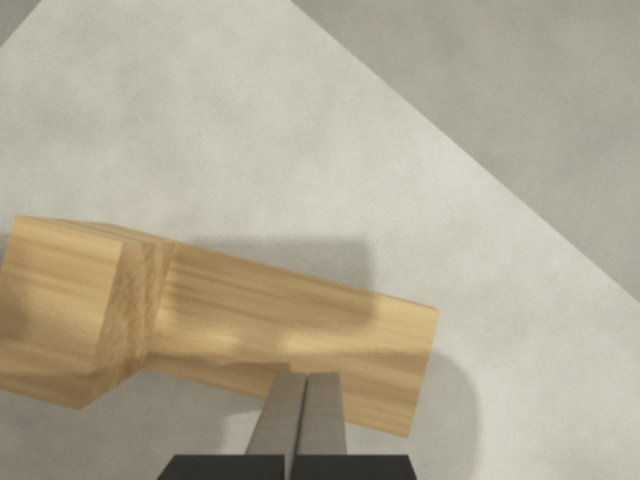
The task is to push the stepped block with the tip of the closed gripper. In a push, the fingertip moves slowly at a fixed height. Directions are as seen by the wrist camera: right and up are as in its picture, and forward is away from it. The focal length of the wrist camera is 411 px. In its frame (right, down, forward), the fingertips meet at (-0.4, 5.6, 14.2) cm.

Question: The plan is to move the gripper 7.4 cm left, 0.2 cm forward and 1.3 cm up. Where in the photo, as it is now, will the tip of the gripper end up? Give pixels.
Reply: (96, 363)

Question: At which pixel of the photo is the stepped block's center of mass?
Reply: (182, 316)

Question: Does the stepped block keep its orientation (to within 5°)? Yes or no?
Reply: No
